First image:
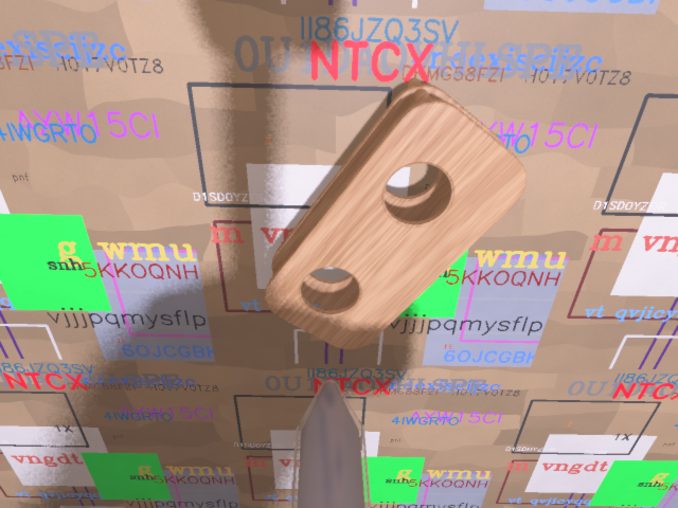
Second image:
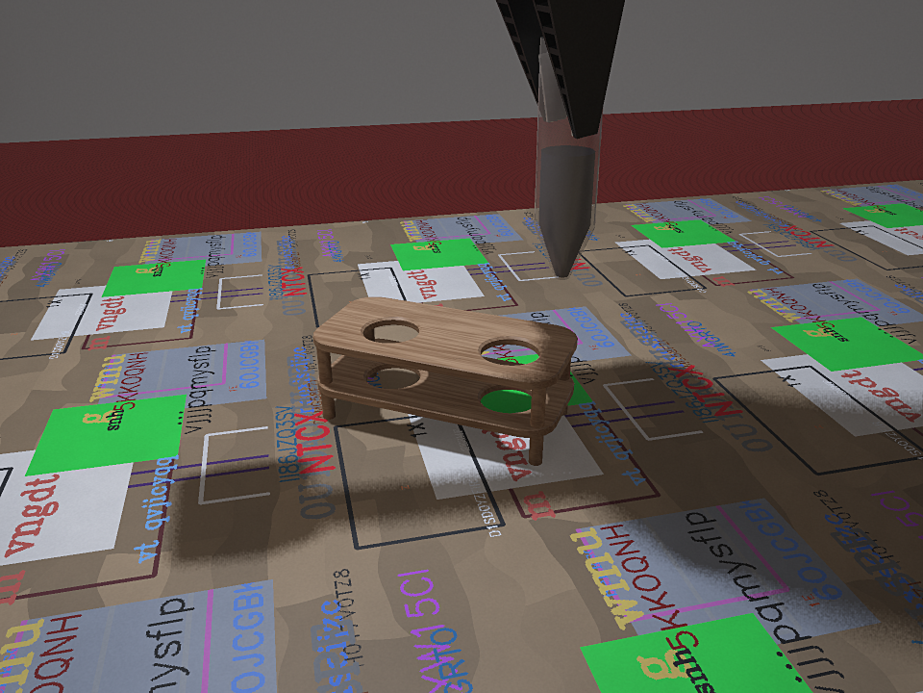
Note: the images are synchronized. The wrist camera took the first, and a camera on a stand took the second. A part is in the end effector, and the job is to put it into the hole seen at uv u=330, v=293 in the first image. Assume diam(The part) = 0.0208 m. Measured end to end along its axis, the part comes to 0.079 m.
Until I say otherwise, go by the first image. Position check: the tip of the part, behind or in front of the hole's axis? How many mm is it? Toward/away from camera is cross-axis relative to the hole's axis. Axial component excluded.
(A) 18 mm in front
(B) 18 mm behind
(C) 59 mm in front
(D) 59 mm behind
B
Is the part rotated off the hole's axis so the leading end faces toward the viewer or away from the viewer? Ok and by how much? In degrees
0°
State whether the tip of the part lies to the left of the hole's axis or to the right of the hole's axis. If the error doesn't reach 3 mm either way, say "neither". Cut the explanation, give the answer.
neither
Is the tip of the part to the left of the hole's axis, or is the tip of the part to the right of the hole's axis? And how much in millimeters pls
1 mm right
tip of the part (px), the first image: (329, 384)
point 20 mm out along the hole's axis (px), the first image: (329, 330)
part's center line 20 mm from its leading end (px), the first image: (330, 436)
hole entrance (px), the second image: (510, 350)
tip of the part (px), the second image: (561, 277)
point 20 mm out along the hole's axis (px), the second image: (511, 299)
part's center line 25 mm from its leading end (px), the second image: (565, 208)
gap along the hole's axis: 26 mm
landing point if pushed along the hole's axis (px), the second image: (557, 344)
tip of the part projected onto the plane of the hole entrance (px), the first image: (330, 331)
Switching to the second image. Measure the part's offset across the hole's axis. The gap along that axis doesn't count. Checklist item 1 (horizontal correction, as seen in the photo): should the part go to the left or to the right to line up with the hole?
Left
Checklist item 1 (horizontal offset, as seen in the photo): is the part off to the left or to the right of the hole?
Right
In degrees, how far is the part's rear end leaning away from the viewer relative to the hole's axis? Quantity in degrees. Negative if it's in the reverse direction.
1
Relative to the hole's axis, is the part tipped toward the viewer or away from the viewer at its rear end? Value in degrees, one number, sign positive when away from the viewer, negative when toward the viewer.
1
